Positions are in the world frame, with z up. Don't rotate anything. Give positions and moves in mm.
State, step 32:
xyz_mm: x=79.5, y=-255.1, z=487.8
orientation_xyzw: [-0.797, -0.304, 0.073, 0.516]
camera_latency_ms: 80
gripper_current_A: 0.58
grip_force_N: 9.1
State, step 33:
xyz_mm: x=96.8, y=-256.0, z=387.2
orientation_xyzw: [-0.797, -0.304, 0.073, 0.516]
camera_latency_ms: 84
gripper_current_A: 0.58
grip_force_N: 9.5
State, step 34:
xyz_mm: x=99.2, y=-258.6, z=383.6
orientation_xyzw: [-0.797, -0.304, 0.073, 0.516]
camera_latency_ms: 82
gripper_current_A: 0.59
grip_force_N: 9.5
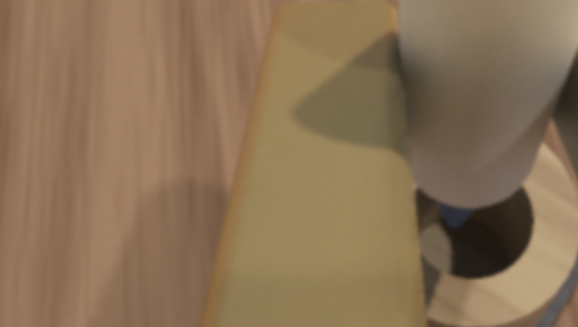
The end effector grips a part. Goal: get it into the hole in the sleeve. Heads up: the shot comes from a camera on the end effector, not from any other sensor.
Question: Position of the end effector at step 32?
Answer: x=79.5, y=-255.1, z=487.8

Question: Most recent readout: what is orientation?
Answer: [-0.797, -0.304, 0.073, 0.516]
